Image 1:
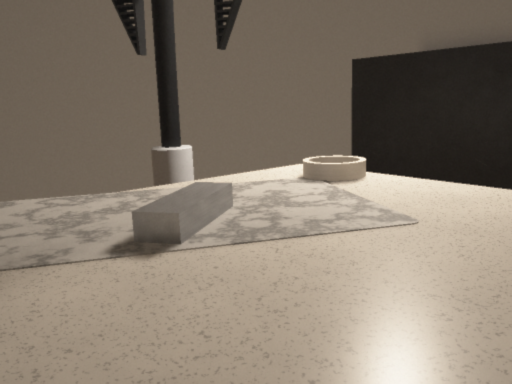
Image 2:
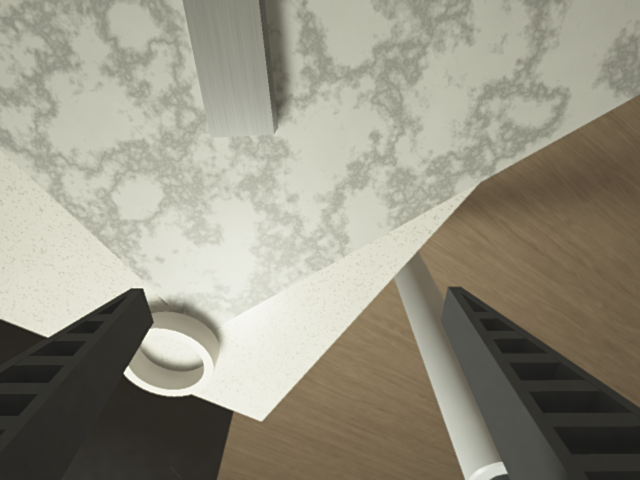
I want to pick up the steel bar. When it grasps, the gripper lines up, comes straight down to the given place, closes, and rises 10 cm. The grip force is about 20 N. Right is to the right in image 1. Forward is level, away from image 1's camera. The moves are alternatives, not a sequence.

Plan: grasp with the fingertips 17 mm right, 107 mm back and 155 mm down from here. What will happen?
It's held firmly, and lifts cleanly.

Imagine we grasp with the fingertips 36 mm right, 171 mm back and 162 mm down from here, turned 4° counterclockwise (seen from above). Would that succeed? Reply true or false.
false

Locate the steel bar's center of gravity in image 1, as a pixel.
(189, 208)

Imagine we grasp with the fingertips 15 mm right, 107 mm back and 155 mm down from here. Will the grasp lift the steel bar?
Yes

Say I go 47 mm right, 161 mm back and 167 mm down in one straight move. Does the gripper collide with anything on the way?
Yes.

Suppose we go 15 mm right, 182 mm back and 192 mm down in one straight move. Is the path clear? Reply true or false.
false

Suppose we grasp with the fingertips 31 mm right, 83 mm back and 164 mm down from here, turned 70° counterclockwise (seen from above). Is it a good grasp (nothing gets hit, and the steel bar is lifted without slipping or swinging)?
No.

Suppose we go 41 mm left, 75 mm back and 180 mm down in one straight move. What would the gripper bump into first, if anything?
The steel bar

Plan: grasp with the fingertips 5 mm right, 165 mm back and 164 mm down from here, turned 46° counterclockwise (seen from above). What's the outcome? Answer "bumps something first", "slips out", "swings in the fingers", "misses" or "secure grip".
slips out
